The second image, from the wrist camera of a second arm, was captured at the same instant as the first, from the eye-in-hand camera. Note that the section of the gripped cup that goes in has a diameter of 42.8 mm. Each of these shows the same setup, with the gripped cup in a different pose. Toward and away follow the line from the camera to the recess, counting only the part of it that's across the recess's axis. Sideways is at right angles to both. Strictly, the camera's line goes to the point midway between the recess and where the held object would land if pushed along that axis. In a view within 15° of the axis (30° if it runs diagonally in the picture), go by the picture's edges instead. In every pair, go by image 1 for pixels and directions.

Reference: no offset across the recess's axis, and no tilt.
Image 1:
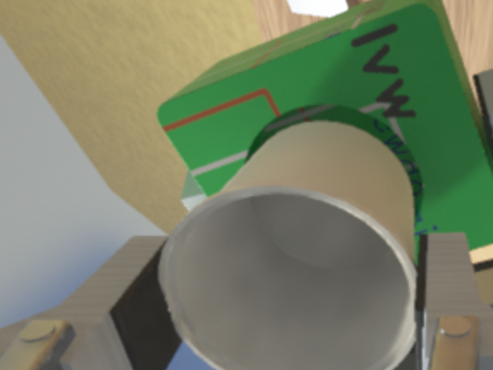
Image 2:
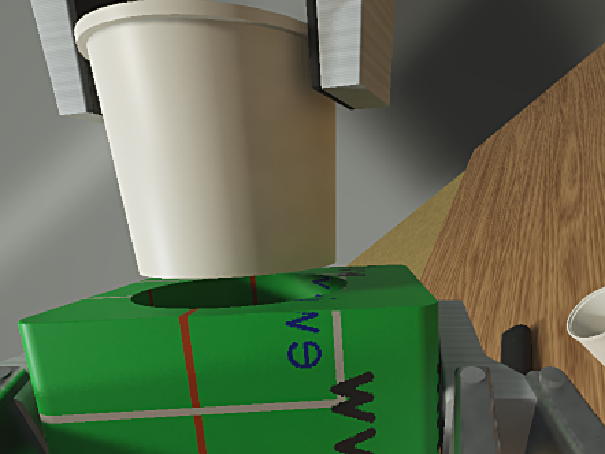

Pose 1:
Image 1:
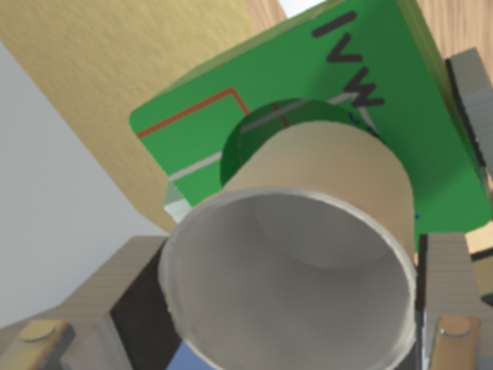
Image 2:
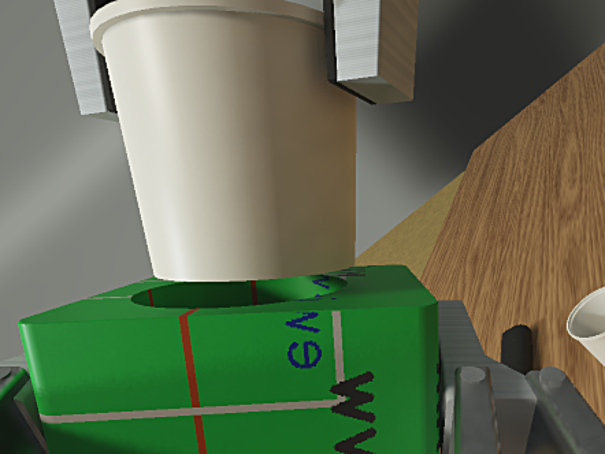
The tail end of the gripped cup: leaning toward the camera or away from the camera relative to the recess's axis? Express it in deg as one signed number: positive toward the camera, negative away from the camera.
0
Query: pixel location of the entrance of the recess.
(311, 187)
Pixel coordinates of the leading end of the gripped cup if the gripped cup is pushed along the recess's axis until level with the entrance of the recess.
(334, 192)

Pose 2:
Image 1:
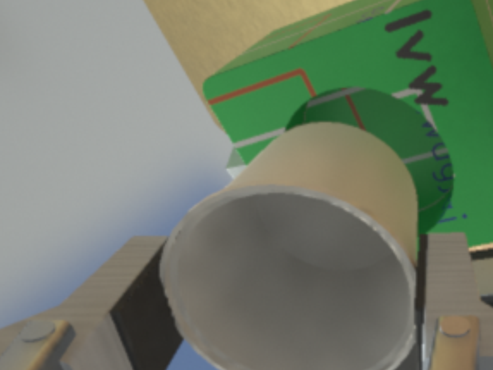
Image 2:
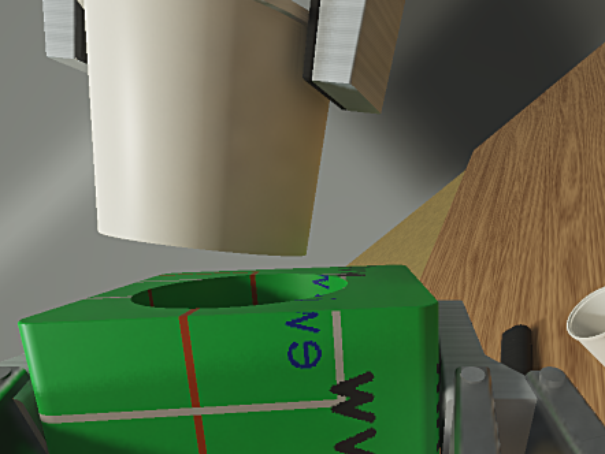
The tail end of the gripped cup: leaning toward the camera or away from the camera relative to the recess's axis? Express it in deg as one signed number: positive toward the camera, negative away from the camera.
9
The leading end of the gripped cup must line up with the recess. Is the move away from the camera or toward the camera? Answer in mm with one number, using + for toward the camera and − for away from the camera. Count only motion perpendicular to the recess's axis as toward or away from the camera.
5.7
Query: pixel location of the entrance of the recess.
(366, 173)
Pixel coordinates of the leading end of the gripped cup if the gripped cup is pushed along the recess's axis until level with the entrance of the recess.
(347, 182)
